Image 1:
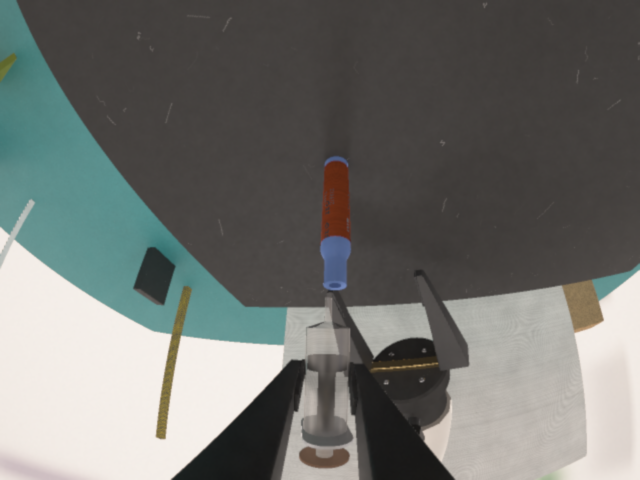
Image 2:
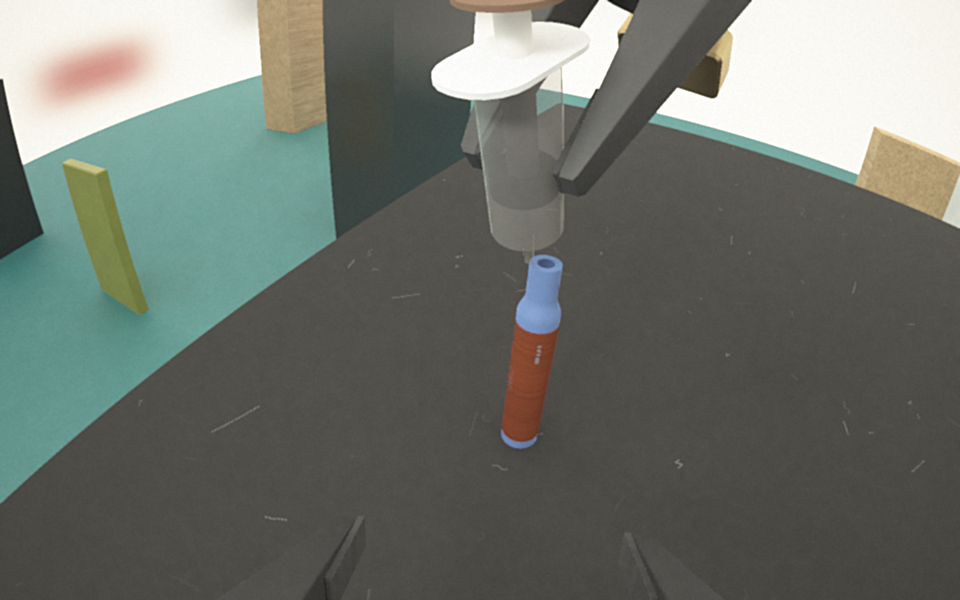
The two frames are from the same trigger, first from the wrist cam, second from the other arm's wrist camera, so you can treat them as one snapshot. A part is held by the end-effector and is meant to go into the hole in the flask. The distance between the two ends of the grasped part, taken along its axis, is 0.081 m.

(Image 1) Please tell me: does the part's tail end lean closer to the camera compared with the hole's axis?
No
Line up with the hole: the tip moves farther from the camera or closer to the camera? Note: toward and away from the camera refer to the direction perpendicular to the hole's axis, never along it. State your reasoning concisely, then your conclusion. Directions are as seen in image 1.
Image 1: tip at (328, 297), hole at (335, 285)
Image 2: tip at (529, 260), hole at (546, 263)
Let g be the gap along the axis, d the offset away from image 1's camera, and s the offset to the right in image 1
s ≈ -2.7 mm
In image 1 it looks 5.7 mm out along the axis: 0.91 g + 0.41 d + 0.01 s = 5.7
In image 2 it looks 0.2 mm out along the axis: 0.86 g - 0.47 d - 0.2 s = 0.2
Solving: g = 3.3 mm, d = 6.7 mm
Answer: Closer
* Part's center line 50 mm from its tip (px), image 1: (326, 401)
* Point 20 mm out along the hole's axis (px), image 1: (334, 328)
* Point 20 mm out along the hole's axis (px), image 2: (554, 204)
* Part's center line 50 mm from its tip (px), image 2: (519, 112)
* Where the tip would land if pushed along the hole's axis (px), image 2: (527, 269)
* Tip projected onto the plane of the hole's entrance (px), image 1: (328, 291)
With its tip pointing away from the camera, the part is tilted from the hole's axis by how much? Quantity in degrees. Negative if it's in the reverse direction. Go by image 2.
16
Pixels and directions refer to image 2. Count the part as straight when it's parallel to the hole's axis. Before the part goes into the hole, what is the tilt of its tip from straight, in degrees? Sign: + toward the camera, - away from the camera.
-16°
